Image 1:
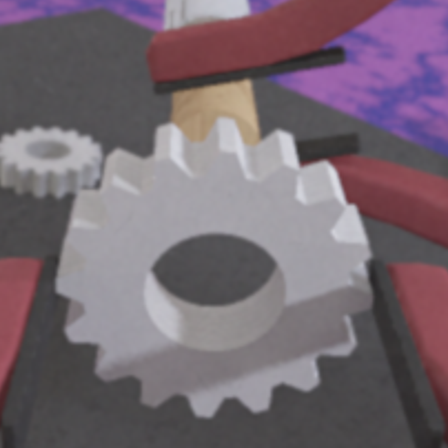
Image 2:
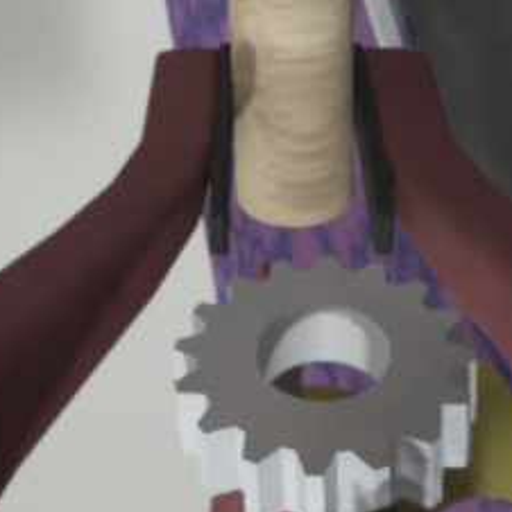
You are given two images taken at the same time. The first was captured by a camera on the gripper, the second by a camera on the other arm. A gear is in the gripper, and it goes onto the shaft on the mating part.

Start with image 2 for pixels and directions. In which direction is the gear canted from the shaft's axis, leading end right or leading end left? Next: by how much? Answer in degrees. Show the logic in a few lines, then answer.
Leading end at (322, 349)
10 mm back along its center line: (324, 414)
If it were straight, that would be at (322, 415)
The difference has a component of 2.1 px right
At about 7.99 px/mm, that's 2.1 / 7.99 = 0.3 mm
Its back end leans asin(0.3 / 10) = 2° that way, so its leading end points left
Final answer: 2° left

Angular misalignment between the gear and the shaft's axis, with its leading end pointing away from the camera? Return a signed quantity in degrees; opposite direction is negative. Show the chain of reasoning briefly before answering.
Leading end at (322, 349)
10 mm back along its center line: (324, 414)
If it were straight, that would be at (322, 415)
The difference has a component of 0.4 px away from the camera
At about 6.21 px/mm, that's 0.4 / 6.21 = 0.1 mm
Its back end leans asin(0.1 / 10) = 1° that way, so its leading end points toward the camera
Final answer: -1

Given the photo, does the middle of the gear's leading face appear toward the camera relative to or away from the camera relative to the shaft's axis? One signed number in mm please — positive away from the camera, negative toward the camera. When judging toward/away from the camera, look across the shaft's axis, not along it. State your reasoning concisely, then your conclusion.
Image 2: leading end at (322, 349), shaft at (294, 192)
Image 1: leading end at (213, 252), shaft at (216, 151)
Let g be the gap along the axis, d the offset away from image 2's camera, and s the offset to the right in image 2
s ≈ 3.0 mm
In image 2 it looks 18.7 mm out along the axis: 0.84 g - 0.54 d + 0.01 s = 18.7
In image 1 it looks -1.1 mm across the axis (right is positive): -0.98 d + 0.19 s = -1.1
Solving: g = 23.3 mm, d = 1.7 mm
Final answer: 1.7
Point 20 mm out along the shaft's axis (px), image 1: (220, 216)
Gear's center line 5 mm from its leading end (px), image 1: (214, 274)
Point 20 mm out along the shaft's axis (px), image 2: (297, 337)
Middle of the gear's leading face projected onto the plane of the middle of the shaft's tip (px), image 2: (321, 183)
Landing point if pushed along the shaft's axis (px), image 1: (209, 172)

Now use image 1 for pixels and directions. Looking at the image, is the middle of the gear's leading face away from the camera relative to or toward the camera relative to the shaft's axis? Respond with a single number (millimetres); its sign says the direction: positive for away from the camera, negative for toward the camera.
3.3

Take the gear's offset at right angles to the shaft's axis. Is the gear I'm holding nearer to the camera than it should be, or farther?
It's farther than it should be.
